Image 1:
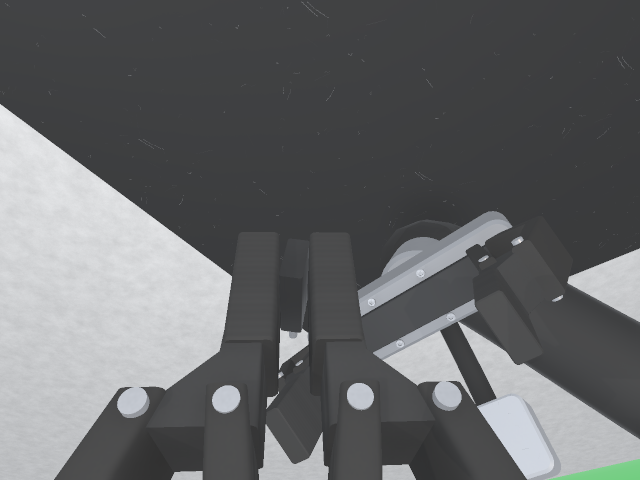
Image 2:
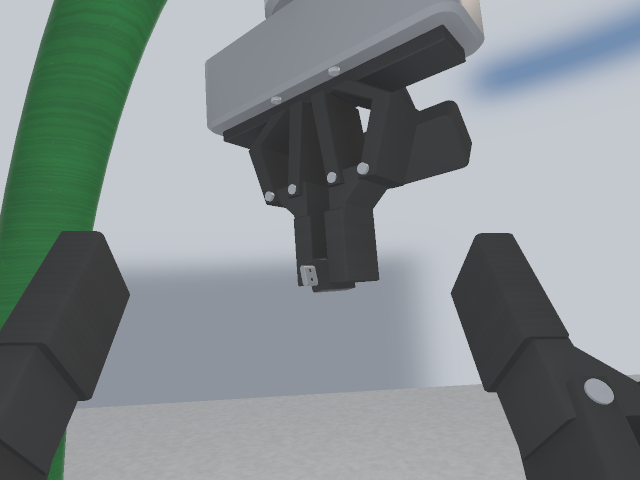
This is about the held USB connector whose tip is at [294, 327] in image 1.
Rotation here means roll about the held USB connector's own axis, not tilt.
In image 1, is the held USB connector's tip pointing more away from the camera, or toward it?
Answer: away
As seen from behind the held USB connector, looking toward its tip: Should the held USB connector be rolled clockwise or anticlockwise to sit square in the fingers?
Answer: anticlockwise
